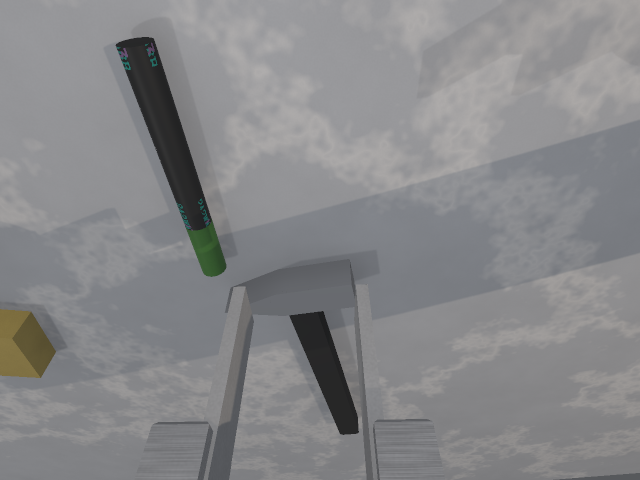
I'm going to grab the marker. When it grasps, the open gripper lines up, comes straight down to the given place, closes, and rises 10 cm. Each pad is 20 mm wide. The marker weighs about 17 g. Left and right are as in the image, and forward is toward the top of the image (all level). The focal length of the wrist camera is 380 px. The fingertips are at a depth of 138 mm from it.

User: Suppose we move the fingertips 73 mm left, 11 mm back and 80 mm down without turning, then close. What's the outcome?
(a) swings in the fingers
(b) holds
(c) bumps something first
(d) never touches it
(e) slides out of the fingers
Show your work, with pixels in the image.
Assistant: Open fingertips: [138, 198] and [208, 196]
Their height above the table: 19 mm
Way in: clear.
Between the pads: nothing. They close 3 mm short of it.
Answer: d

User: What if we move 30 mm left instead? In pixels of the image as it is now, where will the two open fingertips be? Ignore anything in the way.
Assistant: [166, 304] and [270, 302]

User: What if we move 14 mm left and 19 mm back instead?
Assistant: [221, 334] and [317, 332]

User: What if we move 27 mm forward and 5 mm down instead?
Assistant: [241, 239] and [358, 237]

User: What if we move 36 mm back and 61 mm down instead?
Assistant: [273, 257] and [343, 255]

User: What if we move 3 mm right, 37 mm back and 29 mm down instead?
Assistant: [274, 304] and [352, 303]

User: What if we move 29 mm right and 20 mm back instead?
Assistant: [330, 336] and [426, 334]

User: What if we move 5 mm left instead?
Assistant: [236, 304] and [341, 302]

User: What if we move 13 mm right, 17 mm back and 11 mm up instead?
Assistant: [287, 357] and [390, 355]
